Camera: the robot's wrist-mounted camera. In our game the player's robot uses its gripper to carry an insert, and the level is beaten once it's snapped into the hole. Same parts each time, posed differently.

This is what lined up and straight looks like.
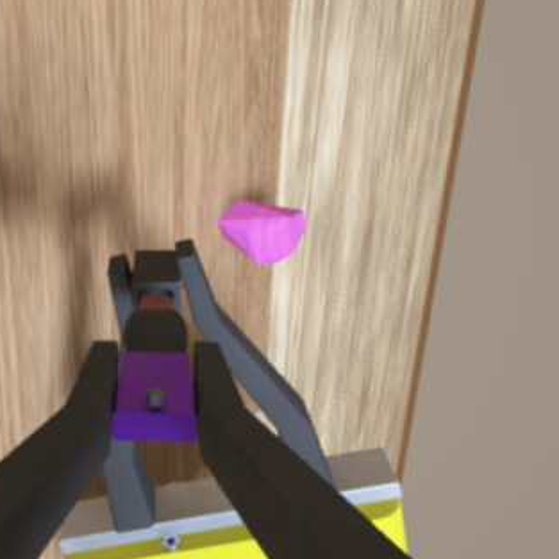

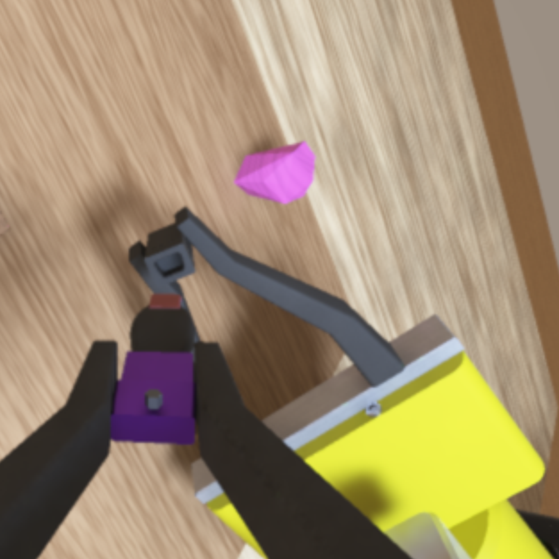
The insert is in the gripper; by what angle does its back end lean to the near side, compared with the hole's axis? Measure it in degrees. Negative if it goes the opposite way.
-1
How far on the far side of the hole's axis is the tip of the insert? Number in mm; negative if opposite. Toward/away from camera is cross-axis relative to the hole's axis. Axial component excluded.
-1.7
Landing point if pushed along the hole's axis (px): (166, 259)
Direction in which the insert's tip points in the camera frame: [0.07, -0.28, 0.96]

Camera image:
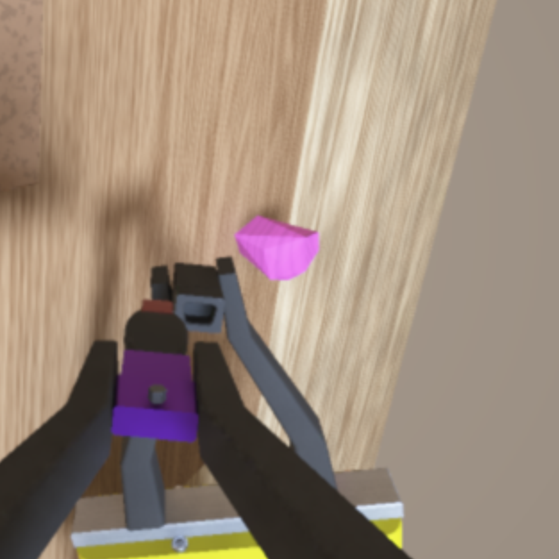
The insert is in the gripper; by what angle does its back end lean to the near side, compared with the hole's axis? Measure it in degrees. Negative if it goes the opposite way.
2
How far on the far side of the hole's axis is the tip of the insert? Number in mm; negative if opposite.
-5.8
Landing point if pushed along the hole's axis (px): (156, 294)
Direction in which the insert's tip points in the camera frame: [0.02, -0.23, 0.97]

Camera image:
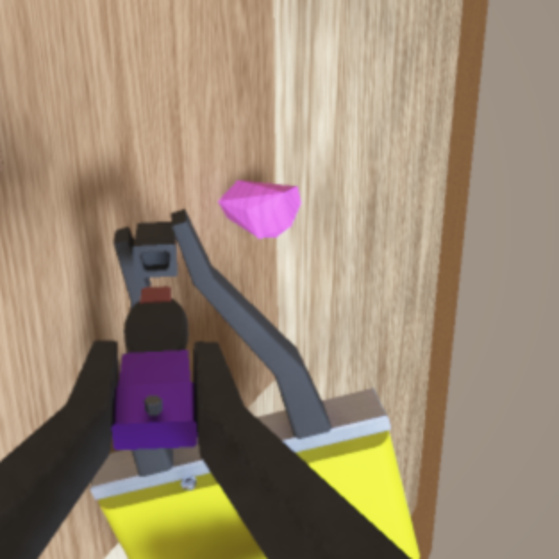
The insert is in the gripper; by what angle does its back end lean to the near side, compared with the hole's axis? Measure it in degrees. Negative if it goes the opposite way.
-5
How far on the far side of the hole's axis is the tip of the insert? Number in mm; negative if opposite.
-1.4
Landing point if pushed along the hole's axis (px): (158, 256)
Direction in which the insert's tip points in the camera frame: [0.02, -0.34, 0.94]

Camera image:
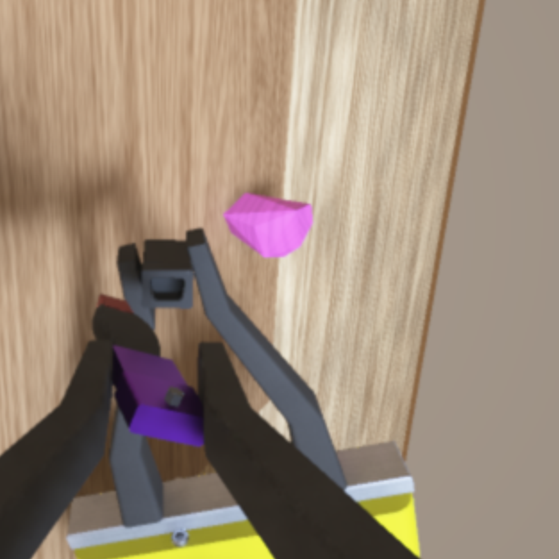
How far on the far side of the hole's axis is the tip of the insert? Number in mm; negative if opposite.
4.1
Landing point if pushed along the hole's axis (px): (109, 301)
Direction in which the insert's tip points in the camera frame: [-0.25, -0.26, 0.93]

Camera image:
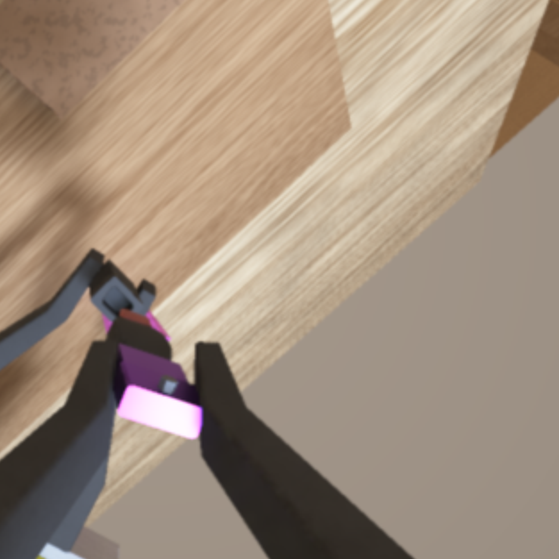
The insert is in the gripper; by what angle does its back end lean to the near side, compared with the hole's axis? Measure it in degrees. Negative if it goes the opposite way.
0
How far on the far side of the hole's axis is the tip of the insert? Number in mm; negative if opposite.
-1.2
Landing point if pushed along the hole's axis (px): (123, 296)
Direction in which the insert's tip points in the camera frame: [-0.12, -0.13, 0.98]

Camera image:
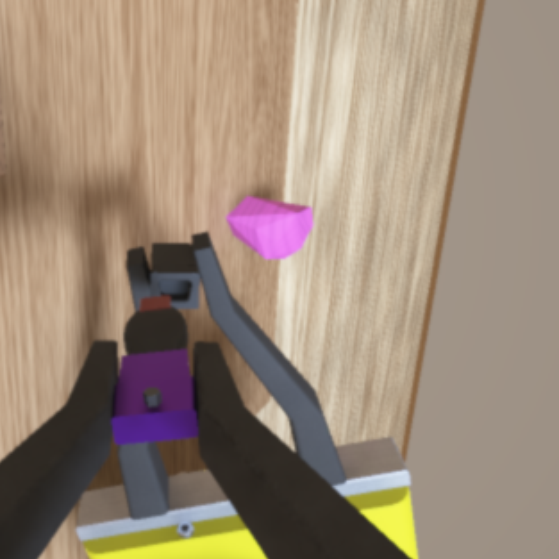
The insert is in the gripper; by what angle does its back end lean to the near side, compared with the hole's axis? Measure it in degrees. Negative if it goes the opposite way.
0
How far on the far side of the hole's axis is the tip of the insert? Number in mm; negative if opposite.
0.3
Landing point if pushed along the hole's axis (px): (156, 293)
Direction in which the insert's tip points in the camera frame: [0.02, -0.26, 0.97]

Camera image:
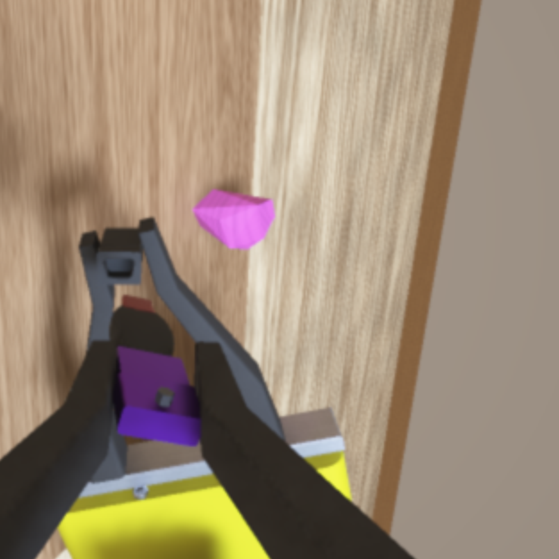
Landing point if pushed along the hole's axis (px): (137, 268)
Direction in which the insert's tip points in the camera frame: [-0.10, -0.25, 0.96]
